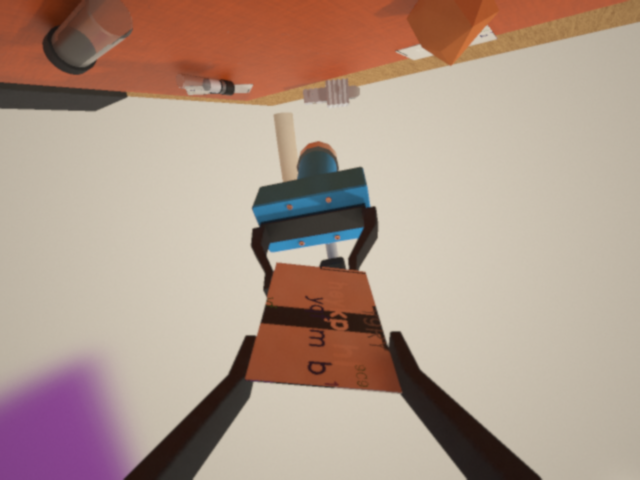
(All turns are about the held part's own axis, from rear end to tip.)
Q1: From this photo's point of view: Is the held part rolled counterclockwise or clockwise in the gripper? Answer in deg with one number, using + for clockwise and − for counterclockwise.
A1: 9
